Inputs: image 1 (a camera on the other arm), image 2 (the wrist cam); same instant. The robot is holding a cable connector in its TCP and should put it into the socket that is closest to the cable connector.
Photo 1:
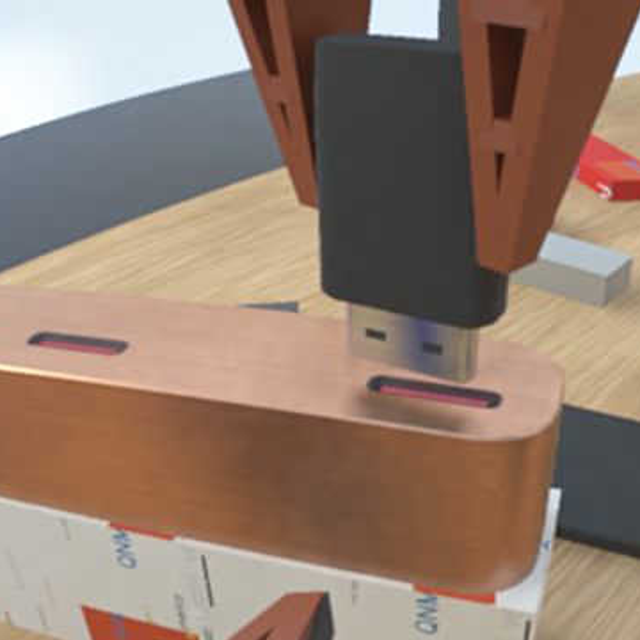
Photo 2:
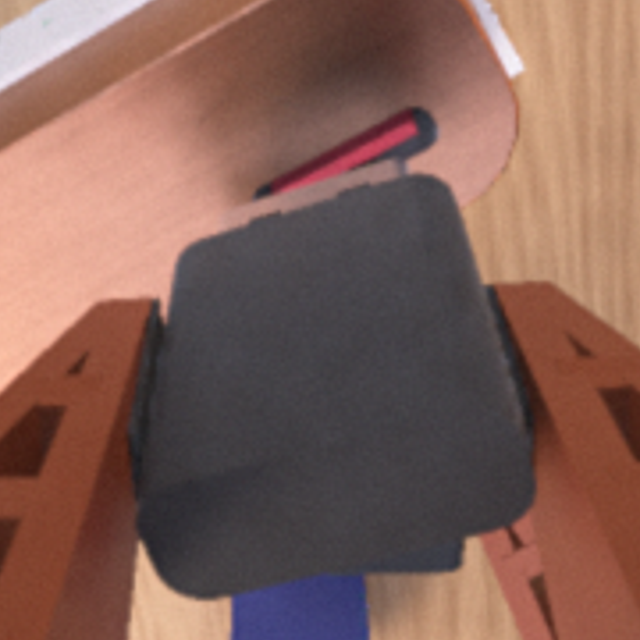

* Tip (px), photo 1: [410, 363]
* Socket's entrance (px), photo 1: [434, 391]
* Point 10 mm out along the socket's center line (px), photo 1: [436, 326]
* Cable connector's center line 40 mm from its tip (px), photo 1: [416, 67]
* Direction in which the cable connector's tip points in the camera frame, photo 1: [-0.02, 0.80, 0.60]
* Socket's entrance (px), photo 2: [344, 167]
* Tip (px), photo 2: [315, 204]
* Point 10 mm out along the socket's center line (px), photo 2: [349, 213]
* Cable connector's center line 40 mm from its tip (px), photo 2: [330, 477]
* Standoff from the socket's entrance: 4.0 mm
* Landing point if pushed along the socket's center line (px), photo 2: [314, 186]
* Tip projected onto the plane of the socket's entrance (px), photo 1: [410, 388]
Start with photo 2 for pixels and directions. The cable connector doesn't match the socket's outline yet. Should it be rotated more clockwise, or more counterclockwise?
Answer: It should be rotated more counterclockwise.
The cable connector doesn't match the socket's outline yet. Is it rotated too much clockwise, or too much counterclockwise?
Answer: It's rotated too much clockwise.
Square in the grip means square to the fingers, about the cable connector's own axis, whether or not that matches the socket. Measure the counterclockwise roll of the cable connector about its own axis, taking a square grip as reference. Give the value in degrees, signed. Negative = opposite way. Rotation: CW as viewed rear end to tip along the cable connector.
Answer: +16
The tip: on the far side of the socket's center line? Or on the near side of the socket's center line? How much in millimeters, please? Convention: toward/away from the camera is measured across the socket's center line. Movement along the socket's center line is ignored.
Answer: Far side, 1.7 mm
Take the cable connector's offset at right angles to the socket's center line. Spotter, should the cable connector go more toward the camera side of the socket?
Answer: Yes
